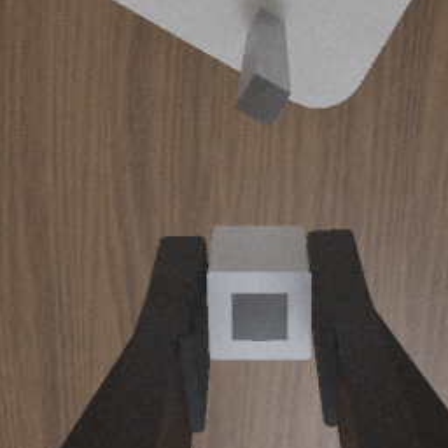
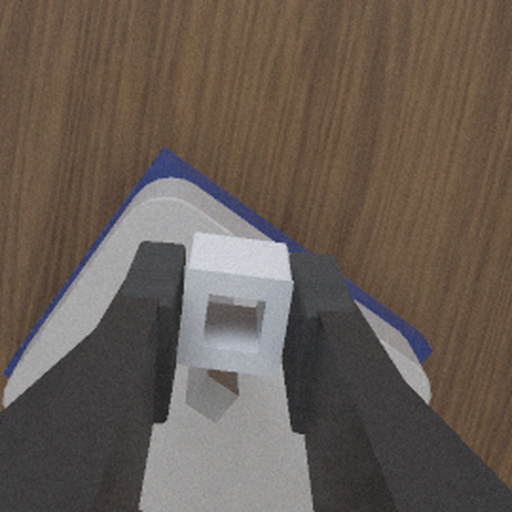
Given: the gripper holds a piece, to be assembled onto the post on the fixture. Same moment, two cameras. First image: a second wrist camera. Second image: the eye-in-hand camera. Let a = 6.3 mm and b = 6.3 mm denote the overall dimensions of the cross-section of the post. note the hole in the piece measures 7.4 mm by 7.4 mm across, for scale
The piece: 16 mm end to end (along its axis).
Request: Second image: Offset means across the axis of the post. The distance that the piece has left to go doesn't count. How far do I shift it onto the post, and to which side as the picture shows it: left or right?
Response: 4 mm to the left
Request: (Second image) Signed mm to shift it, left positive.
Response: 4 mm
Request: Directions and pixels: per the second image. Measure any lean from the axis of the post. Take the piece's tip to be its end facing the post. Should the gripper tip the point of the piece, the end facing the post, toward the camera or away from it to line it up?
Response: Away from it
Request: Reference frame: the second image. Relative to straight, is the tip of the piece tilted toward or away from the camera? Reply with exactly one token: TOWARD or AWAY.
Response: TOWARD
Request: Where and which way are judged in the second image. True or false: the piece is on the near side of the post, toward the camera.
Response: True
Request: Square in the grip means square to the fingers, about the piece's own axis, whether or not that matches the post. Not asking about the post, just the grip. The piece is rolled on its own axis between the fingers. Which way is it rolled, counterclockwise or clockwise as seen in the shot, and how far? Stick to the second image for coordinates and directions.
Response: Clockwise, 3°
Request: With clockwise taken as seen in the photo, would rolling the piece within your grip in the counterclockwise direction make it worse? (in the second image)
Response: No
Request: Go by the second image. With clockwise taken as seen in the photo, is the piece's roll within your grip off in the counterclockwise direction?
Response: No
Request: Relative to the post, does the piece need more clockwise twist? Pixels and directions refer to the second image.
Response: Yes.
